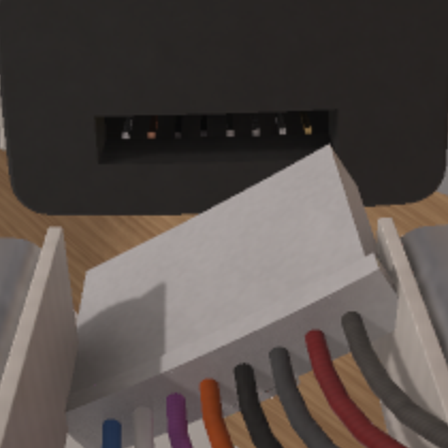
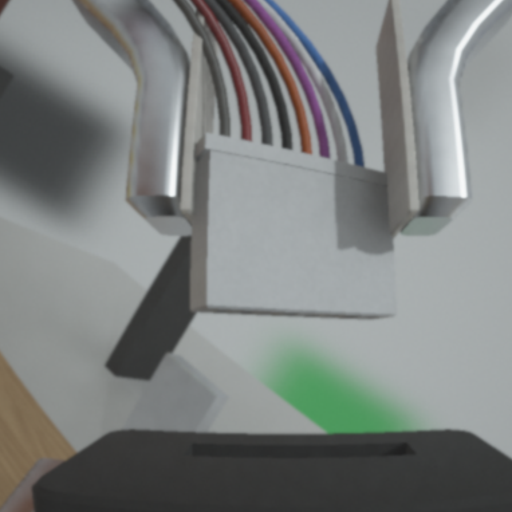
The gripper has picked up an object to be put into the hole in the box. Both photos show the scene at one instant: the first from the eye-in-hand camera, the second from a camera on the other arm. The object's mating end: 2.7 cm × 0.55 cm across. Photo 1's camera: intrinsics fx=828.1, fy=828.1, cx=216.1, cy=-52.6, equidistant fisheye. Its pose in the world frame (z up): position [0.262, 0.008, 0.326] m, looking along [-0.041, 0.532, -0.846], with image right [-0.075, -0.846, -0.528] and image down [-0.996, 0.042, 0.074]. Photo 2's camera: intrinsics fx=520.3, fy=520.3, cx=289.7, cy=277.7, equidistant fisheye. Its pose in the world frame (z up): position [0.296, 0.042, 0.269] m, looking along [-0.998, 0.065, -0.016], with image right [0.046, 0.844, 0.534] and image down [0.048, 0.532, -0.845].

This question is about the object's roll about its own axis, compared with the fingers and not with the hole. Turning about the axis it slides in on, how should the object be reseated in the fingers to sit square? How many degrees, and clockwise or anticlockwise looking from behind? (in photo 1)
30 degrees clockwise

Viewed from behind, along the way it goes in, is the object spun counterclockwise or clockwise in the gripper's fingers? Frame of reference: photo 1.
counterclockwise

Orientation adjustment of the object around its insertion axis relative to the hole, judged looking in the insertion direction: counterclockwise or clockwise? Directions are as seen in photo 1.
clockwise

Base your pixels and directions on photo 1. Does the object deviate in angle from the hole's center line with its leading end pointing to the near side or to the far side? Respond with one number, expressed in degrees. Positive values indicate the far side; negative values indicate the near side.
-6

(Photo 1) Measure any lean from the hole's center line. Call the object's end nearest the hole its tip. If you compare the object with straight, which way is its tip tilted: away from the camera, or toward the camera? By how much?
Toward the camera, 6 degrees

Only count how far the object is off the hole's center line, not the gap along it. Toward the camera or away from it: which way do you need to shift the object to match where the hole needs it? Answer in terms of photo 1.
Toward
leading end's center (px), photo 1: (218, 230)
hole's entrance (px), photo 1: (217, 138)
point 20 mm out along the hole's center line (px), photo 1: (219, 219)
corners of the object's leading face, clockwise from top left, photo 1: (86, 269), (328, 142), (356, 184), (118, 306)
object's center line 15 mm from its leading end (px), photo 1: (223, 333)
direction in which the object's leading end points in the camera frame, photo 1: [-0.03, -0.25, 0.97]
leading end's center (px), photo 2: (300, 315)
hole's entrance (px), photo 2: (300, 451)
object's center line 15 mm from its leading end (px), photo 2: (298, 199)
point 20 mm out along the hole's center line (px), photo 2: (300, 285)
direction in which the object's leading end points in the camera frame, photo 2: [0.01, 0.99, -0.17]
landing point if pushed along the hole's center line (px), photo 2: (300, 445)
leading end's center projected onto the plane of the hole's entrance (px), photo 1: (216, 162)
